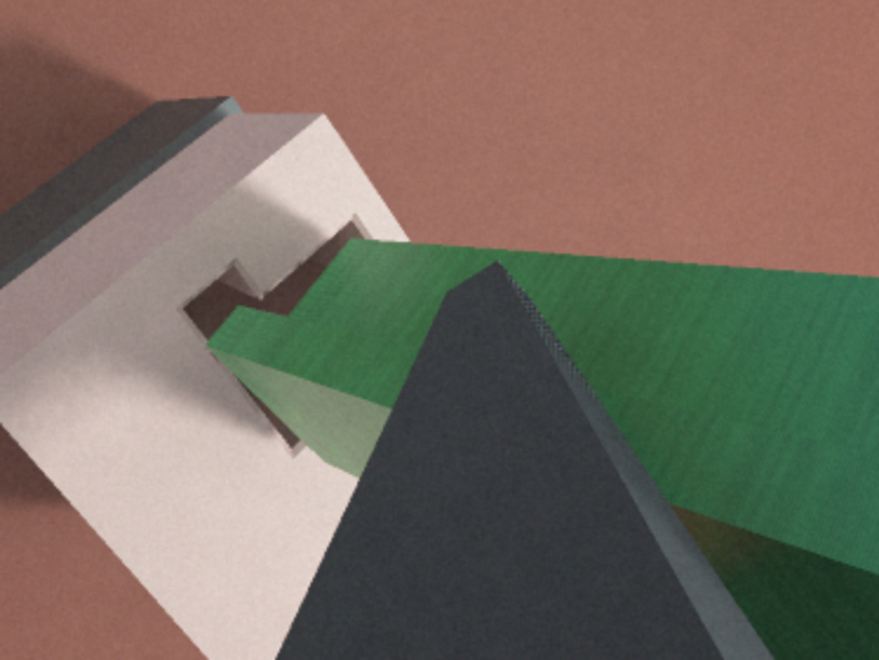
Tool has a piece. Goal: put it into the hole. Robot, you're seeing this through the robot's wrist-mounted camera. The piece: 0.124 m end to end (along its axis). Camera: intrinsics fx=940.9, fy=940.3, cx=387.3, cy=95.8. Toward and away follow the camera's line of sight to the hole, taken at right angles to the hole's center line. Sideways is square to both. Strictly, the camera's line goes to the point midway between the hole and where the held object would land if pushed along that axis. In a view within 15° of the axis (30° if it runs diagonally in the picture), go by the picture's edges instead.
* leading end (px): (321, 331)
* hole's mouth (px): (312, 316)
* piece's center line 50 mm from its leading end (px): (523, 381)
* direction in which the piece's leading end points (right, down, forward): [-0.55, 0.09, 0.83]
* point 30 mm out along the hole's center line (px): (395, 354)
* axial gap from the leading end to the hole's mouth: 6.9 mm
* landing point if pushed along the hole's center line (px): (304, 323)
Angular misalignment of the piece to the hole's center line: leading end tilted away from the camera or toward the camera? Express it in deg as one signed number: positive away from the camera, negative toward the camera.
-2.9
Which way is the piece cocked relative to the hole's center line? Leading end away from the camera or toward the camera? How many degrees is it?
toward, 2.9°
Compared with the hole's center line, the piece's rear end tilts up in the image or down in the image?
up
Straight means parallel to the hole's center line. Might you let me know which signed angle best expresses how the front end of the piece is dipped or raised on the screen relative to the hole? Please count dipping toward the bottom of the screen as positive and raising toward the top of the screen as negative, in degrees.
+5.9°
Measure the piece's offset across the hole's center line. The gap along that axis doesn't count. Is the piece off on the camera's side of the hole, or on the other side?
the camera's side
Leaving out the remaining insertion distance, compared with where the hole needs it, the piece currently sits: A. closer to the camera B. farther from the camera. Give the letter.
A
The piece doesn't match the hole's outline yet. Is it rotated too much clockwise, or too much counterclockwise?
It's rotated too much counterclockwise.
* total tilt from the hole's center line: 6.6°
